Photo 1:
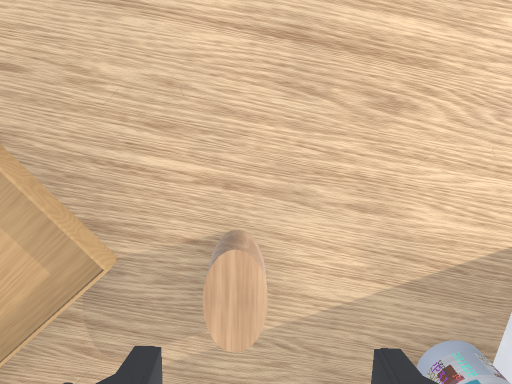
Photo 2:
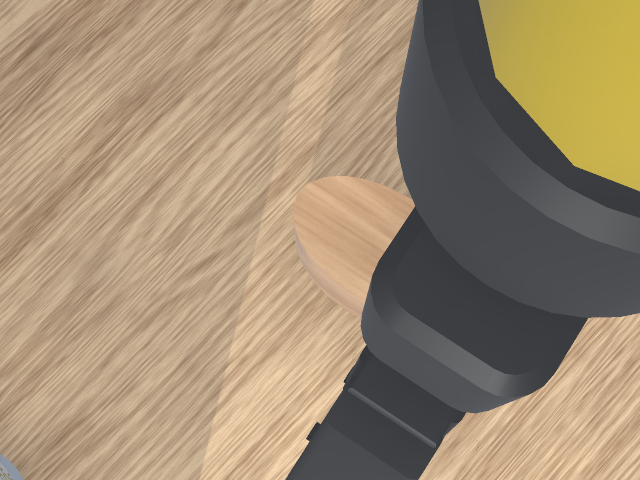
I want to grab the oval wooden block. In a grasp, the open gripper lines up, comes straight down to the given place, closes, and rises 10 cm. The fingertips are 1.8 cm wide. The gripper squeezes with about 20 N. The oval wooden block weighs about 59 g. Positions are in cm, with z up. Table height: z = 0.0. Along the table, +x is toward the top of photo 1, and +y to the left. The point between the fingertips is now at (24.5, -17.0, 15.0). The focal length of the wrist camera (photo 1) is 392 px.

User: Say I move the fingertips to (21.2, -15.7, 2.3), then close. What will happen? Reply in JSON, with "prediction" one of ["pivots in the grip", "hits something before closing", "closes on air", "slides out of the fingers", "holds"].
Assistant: {"prediction": "holds"}

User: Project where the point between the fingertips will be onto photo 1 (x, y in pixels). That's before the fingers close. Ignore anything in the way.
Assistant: (239, 291)

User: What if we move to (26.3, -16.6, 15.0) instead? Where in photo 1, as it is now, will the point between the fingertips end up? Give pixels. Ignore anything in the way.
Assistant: (257, 323)
